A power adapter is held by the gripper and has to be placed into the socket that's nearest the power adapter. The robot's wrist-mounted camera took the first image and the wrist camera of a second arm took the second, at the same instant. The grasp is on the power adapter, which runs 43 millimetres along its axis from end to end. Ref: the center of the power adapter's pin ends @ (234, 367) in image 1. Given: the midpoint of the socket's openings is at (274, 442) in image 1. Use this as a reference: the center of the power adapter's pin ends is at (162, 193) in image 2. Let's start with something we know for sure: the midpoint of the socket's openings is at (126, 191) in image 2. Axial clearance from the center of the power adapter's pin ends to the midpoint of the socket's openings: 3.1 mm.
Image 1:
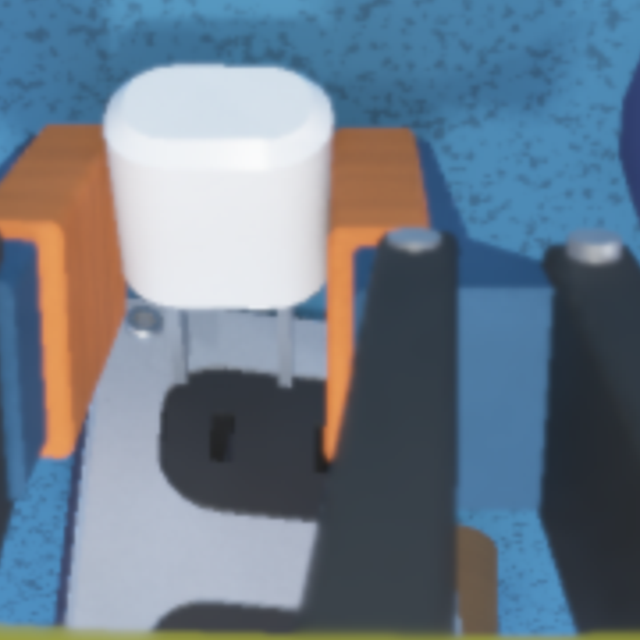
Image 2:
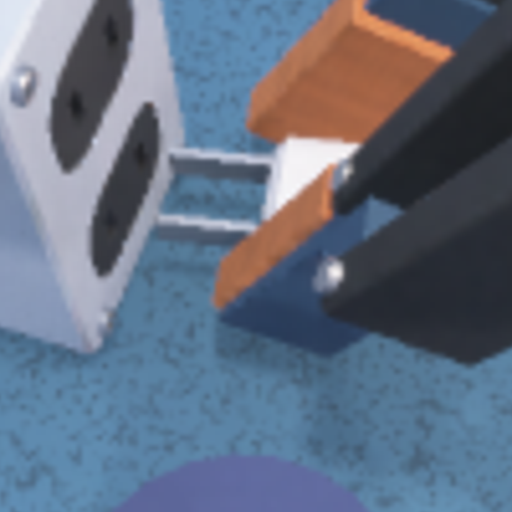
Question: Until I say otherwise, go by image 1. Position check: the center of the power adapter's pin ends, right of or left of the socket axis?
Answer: Left
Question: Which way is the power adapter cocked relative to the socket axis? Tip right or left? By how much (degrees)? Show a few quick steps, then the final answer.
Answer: Tip at (234, 367)
30 mm back along its center line: (222, 192)
If it were straight, that would be at (274, 193)
The difference has a component of 50.3 px left
At about 9.24 px/mm, that's 50.3 / 9.24 = 5.4 mm
Its rear end leans asin(5.4 / 30) = 10° that way, so its tip points right
=> 10° right
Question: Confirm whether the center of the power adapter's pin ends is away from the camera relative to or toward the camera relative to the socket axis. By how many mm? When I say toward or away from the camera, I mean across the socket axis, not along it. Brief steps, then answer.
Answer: Image 1: tip at (234, 367), socket at (274, 442)
Image 2: tip at (162, 193), socket at (126, 191)
Let g be the gap along the axis, d the offset away from image 1's camera, and s the offset to the right in image 1
s ≈ -6.9 mm
In image 1 it looks 7.5 mm out along the axis: 0.61 g + 0.79 d + 0.02 s = 7.5
In image 2 it looks 5.8 mm out along the axis: 0.96 g + 0.23 d - 0.16 s = 5.8
Solving: g = 3.2 mm, d = 7.2 mm
=> 7.2 mm away
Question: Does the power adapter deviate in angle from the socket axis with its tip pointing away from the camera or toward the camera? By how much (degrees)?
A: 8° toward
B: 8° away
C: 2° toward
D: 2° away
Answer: D
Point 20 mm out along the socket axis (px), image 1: (303, 336)
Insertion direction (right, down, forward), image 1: [-0.19, 0.74, 0.64]
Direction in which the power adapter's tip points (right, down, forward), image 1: [0.00, 0.75, 0.66]
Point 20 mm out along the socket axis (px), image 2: (244, 226)
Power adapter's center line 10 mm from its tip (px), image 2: (222, 199)
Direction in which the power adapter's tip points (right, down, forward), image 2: [-0.99, -0.11, 0.09]
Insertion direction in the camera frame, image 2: [-0.95, -0.28, 0.15]
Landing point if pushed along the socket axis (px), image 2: (145, 187)
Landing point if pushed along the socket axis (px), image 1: (230, 383)
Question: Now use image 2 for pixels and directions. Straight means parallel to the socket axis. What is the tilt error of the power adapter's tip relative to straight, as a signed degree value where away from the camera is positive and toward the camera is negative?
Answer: -4°
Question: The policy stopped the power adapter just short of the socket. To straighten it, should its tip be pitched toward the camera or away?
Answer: Its tip should be pitched away from the camera.
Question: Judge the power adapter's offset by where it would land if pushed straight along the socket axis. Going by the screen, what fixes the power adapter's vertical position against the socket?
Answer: Bring it lower
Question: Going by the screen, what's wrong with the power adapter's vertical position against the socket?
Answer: It's high
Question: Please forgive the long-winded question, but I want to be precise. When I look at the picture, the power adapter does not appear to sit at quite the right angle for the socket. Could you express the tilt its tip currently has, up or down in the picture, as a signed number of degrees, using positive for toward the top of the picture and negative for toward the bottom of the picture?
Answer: -10°
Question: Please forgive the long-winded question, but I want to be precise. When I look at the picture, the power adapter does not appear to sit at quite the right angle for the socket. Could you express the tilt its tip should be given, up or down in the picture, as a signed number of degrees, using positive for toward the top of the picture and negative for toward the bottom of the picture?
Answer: +10°
